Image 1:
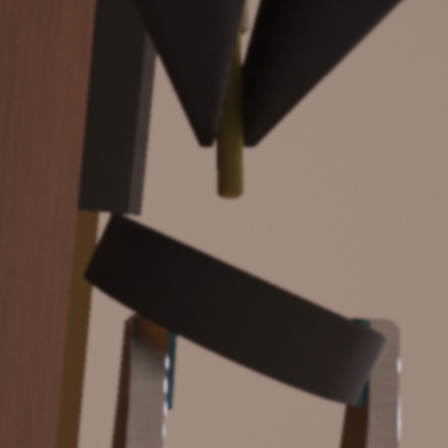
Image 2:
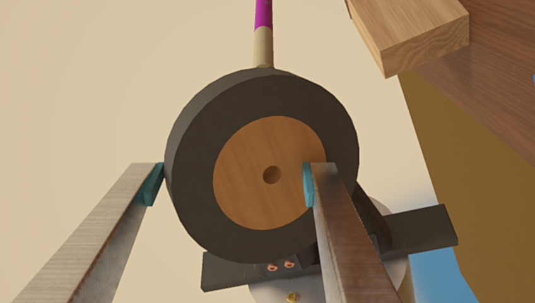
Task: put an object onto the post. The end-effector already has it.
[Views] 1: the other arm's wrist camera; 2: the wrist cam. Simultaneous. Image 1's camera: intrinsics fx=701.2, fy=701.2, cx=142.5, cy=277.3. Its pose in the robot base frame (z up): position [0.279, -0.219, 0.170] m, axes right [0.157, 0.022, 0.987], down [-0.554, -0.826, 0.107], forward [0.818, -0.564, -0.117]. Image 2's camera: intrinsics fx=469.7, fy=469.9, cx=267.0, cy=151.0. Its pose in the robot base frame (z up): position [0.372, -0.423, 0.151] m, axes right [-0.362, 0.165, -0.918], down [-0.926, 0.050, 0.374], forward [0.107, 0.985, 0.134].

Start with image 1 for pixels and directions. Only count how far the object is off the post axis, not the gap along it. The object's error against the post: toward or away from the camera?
Toward
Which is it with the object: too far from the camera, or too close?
Too close to the camera, 2.2 mm.
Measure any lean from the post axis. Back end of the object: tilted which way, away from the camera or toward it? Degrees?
Away from the camera, 8°
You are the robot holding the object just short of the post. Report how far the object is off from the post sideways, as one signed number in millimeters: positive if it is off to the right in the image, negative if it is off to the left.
+2.7 mm
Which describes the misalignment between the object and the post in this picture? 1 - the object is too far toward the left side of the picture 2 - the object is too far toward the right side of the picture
2
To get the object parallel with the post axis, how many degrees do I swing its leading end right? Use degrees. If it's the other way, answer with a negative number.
-26
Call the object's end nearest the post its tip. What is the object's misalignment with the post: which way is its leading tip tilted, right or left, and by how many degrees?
Right, 26 degrees
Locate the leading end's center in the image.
(246, 271)
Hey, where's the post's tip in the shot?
(230, 196)
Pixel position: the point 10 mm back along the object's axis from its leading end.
(222, 321)
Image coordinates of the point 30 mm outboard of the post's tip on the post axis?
(232, 358)
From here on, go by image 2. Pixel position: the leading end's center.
(256, 159)
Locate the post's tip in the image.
(262, 122)
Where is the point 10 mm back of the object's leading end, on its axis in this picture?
(268, 171)
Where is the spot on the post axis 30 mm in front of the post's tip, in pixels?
(261, 187)
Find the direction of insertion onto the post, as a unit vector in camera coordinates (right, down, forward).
[0.00, -0.61, 0.80]
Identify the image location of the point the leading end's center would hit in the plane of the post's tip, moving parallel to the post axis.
(257, 131)
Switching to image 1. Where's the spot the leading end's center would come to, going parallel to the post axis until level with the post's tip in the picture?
(245, 193)
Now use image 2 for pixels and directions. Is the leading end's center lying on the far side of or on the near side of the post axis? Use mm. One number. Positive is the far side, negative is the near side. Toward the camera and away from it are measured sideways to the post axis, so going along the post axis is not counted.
+3.2
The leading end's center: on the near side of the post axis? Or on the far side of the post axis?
Far side
